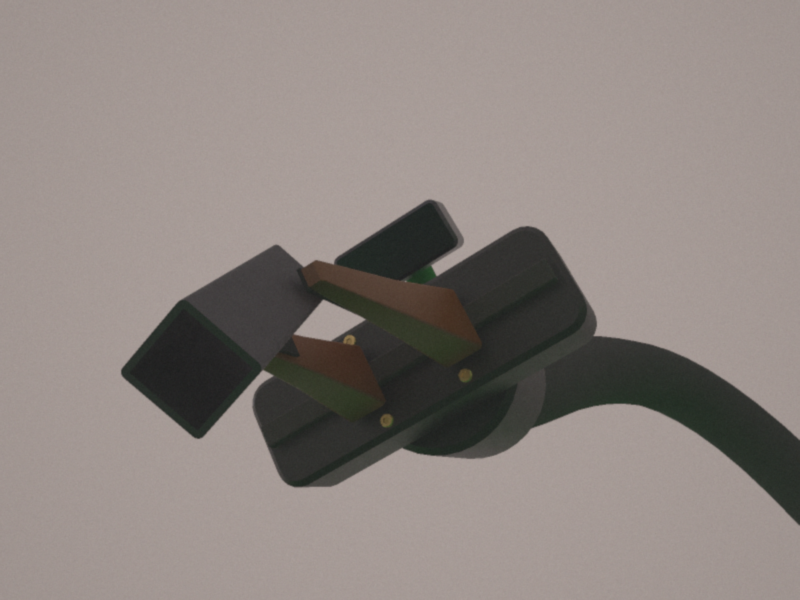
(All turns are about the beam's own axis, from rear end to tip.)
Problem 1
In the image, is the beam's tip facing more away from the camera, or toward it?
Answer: Toward
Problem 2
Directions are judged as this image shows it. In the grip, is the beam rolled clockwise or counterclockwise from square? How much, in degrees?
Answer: Counterclockwise, 16°
